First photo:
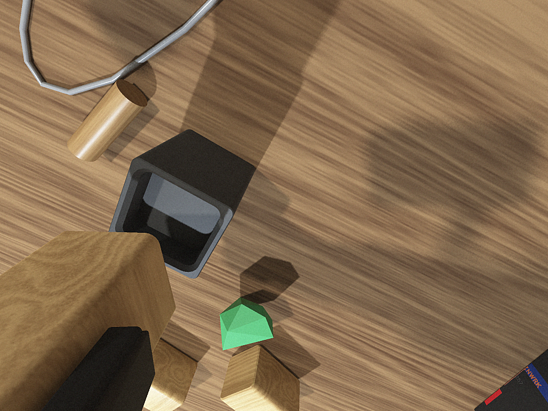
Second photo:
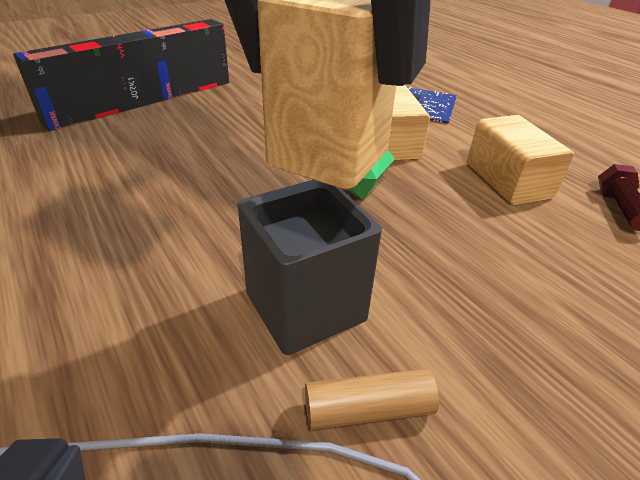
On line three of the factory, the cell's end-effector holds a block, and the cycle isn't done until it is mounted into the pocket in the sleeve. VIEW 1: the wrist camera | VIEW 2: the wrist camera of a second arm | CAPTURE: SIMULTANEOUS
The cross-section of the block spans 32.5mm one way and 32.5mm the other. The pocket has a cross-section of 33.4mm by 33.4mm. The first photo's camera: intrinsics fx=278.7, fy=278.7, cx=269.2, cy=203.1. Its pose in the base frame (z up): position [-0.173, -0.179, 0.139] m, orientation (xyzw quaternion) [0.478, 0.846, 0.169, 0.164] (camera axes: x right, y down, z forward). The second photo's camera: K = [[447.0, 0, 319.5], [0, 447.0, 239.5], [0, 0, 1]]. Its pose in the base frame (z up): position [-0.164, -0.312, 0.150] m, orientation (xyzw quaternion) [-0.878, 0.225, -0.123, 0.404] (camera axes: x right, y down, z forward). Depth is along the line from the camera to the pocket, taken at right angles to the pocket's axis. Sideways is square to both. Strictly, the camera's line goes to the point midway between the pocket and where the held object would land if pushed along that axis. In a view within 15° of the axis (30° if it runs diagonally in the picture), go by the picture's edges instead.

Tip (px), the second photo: (328, 156)
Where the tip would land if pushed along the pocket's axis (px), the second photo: (325, 213)
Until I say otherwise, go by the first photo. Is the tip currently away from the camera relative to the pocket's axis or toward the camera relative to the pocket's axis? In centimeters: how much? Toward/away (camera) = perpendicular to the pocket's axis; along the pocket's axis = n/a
0.65 cm away
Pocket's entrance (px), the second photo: (307, 214)
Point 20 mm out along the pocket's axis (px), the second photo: (308, 168)
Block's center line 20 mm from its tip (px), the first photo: (77, 323)
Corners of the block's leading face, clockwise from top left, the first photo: (61, 231), (156, 233), (175, 309), (93, 305)
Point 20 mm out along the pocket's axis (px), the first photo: (140, 255)
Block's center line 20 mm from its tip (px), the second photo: (331, 99)
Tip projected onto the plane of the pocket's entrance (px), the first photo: (157, 233)
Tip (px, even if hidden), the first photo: (122, 272)
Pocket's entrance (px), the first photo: (167, 224)
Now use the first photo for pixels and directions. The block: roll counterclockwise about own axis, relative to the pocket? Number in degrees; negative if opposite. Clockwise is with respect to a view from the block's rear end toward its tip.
32
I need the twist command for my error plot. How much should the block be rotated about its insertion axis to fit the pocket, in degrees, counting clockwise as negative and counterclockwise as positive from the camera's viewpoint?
-32°
